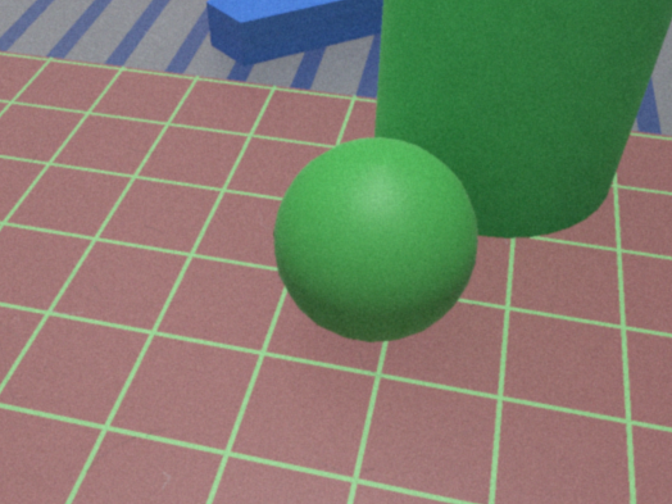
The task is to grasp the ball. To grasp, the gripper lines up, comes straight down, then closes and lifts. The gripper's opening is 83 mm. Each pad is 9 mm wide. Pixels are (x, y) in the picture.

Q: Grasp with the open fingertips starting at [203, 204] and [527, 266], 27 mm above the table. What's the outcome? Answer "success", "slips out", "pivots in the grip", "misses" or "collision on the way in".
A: success
